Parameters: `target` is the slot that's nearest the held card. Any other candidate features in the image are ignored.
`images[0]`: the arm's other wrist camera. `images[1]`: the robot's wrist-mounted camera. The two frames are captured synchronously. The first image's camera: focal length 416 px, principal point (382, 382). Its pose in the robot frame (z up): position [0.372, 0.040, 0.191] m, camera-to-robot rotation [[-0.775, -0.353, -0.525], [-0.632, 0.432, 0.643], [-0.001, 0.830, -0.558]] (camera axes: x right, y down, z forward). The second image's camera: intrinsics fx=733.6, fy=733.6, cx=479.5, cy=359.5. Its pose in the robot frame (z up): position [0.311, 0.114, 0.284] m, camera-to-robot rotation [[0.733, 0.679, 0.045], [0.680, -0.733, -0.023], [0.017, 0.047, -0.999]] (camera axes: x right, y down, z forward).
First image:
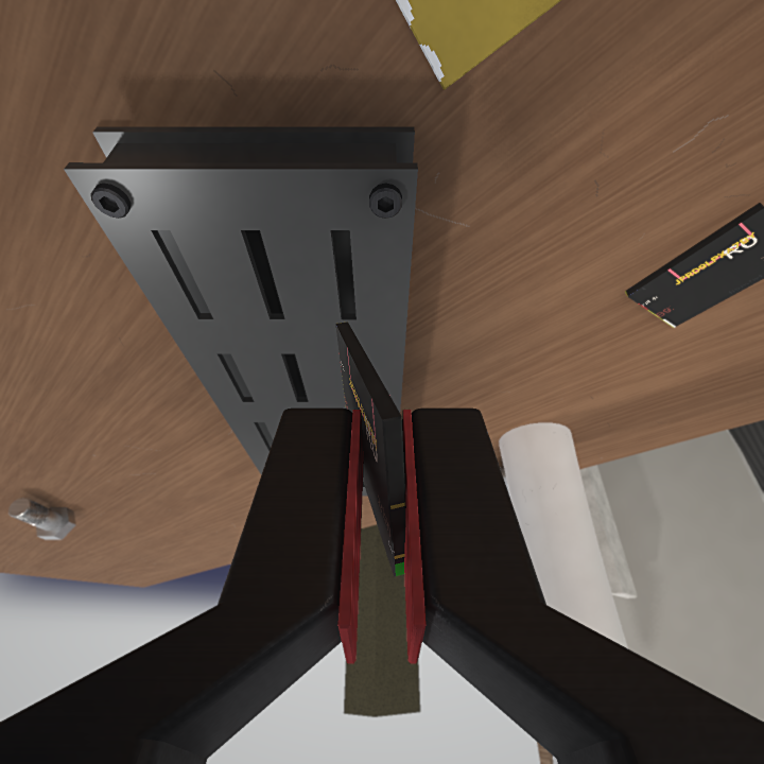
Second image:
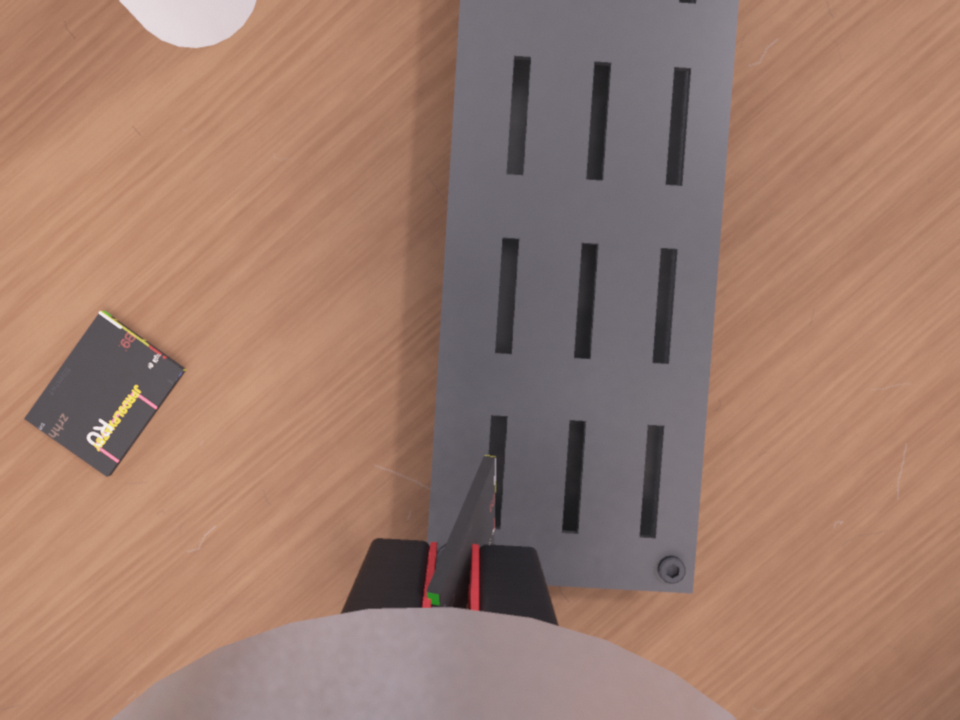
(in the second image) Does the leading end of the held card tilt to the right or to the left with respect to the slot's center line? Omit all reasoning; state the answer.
Right
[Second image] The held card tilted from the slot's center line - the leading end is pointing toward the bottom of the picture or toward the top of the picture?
Up
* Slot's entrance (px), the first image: (345, 280)
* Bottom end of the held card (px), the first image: (348, 384)
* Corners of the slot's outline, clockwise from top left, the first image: (330, 230), (349, 230), (356, 319), (341, 319)
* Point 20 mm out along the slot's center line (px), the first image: (339, 351)
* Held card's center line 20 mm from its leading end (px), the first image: (373, 447)
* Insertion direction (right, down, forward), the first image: [0.00, -0.83, 0.56]
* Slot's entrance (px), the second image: (495, 472)
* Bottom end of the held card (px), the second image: (489, 505)
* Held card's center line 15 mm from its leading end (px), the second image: (467, 564)
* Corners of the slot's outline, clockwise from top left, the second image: (490, 415), (507, 416), (500, 529), (483, 528)
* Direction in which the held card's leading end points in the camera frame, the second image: [0.26, -0.50, 0.82]
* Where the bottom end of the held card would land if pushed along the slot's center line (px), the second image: (486, 474)
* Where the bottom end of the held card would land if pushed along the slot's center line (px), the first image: (354, 277)
